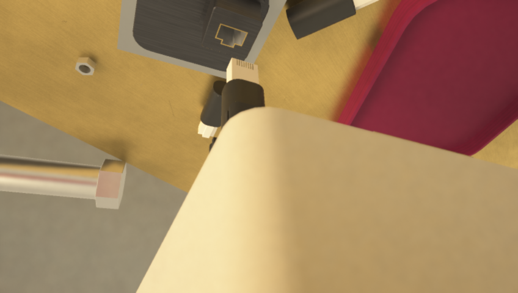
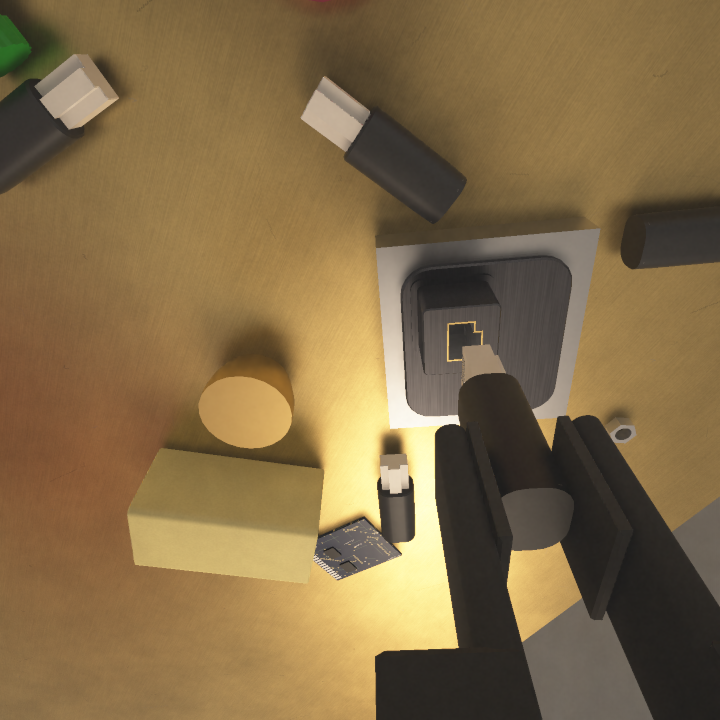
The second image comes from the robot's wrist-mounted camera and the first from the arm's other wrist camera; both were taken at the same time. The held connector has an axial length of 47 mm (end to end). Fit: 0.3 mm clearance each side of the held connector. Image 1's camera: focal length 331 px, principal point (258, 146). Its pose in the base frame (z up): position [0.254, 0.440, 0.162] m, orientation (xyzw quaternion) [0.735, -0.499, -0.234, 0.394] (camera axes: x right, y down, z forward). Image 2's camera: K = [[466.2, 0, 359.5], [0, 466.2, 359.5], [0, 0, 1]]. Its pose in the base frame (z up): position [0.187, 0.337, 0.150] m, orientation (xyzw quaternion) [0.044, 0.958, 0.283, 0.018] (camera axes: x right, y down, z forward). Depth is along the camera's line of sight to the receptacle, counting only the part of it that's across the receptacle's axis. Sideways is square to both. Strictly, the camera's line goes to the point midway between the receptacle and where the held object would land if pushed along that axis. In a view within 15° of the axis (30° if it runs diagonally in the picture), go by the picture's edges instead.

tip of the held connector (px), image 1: (242, 66)
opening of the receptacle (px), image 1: (231, 35)
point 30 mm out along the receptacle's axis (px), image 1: (231, 81)
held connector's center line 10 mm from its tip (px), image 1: (242, 83)
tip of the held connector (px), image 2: (475, 364)
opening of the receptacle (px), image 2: (461, 341)
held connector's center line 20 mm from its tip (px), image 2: (493, 415)
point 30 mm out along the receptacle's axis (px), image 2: (482, 406)
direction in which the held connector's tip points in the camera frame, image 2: [0.01, -0.54, 0.84]
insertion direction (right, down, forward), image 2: [0.01, -0.54, 0.84]
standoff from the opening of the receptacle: 19.3 mm
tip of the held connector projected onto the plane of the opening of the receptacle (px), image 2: (461, 327)
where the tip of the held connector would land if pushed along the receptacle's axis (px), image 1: (241, 38)
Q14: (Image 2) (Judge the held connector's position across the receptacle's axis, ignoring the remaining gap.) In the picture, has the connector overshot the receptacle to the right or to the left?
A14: It has overshot to the right.
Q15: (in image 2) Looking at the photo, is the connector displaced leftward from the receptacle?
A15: No
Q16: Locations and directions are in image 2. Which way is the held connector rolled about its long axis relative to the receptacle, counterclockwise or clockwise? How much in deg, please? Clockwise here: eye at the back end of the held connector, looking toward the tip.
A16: 0°
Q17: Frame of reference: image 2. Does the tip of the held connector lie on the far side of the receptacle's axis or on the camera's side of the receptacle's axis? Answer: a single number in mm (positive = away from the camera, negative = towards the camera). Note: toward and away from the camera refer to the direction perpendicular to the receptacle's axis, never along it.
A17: -4.6
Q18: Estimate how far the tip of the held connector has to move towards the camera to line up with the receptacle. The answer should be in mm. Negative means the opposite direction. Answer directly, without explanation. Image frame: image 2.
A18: -4.6
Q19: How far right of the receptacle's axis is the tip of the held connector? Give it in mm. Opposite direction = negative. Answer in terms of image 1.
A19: 4.5
